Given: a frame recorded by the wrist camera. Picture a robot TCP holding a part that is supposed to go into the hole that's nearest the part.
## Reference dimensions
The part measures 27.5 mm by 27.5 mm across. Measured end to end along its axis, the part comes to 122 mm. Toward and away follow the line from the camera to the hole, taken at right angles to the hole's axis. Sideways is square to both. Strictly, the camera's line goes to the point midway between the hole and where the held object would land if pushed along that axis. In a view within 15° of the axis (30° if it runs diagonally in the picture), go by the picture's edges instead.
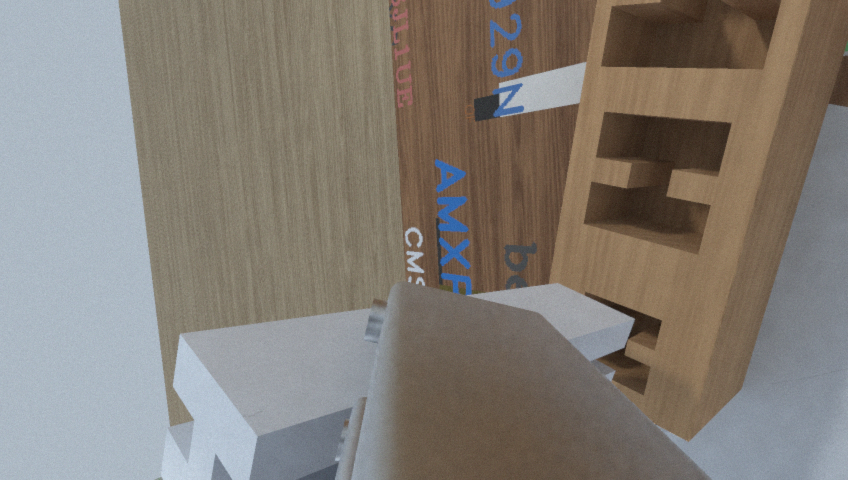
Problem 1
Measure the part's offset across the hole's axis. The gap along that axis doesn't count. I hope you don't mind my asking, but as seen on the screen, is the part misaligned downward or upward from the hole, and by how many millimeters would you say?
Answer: Upward, 6 mm

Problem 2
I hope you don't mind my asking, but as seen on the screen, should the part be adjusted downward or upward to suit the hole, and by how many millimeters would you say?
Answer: Downward, 6 mm

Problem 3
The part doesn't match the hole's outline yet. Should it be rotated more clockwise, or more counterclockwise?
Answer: It should be rotated more counterclockwise.

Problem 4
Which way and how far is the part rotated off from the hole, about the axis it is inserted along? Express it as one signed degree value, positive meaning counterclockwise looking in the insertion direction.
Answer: -5°

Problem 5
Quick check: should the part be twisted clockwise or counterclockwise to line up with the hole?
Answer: counterclockwise

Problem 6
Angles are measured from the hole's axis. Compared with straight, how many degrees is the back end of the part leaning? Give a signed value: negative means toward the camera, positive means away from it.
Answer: -7°

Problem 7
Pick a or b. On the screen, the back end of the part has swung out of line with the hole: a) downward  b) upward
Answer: b

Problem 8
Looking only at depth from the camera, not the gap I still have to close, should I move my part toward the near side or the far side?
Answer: Toward the far side.

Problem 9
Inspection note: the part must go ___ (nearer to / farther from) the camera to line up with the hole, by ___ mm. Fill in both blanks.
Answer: Farther from, 7 mm

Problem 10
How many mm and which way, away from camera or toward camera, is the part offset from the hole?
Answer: 7 mm toward the camera.
